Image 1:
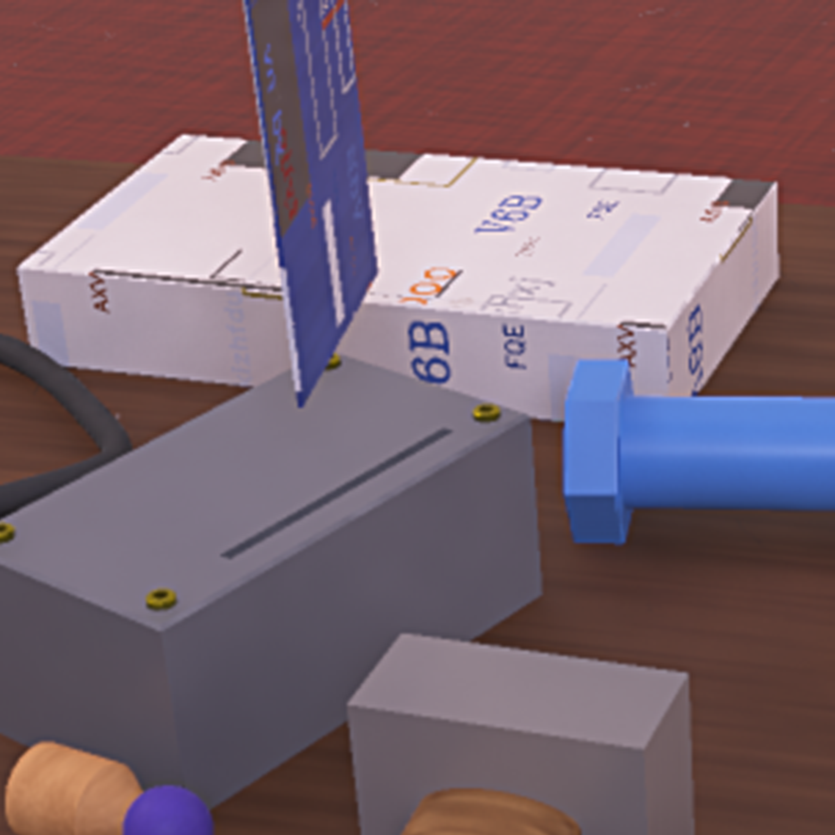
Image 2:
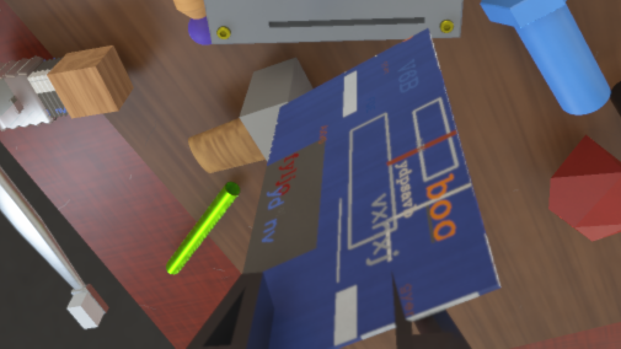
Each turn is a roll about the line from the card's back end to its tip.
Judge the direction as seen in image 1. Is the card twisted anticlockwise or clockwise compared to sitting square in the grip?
anticlockwise
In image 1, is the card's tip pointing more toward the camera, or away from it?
away
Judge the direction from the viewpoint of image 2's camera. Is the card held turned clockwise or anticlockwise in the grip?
anticlockwise
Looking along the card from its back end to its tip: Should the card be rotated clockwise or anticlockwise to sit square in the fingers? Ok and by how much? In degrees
25.5° clockwise
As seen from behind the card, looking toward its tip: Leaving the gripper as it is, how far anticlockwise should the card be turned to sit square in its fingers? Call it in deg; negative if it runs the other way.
-25.5
